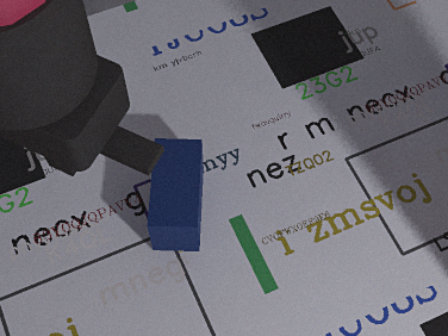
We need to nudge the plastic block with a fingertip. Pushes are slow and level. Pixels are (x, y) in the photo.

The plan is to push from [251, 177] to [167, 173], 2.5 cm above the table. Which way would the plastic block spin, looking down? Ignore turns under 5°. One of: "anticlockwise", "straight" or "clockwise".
anticlockwise

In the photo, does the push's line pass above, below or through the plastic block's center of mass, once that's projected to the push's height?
Above it

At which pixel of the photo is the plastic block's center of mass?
[177, 195]

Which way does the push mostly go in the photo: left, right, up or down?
left
